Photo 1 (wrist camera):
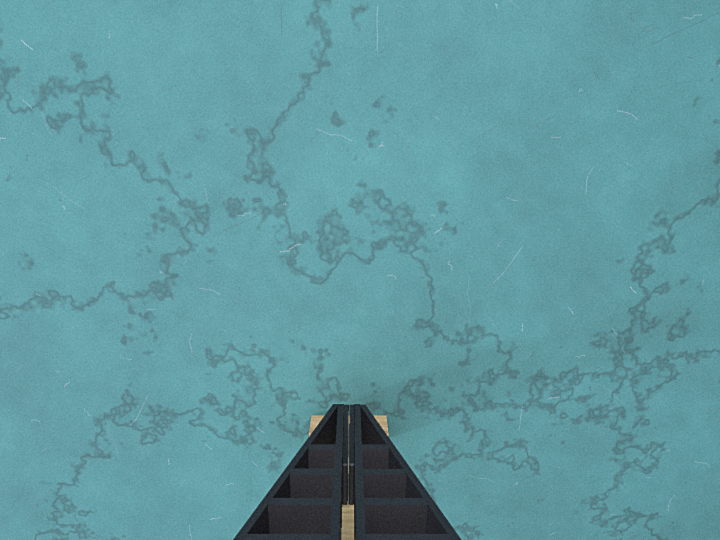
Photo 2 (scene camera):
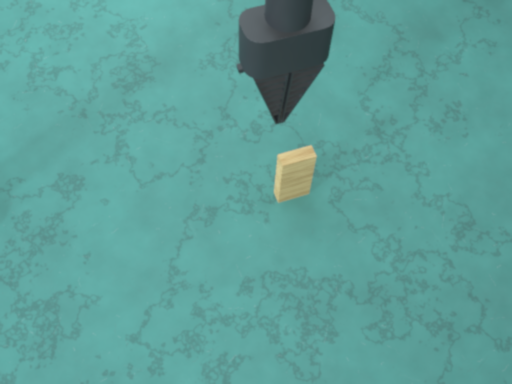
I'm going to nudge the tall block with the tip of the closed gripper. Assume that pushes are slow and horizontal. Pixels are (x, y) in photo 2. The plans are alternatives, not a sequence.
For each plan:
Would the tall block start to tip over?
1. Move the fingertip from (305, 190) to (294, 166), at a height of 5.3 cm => Yes
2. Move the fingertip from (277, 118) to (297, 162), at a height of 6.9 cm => Yes
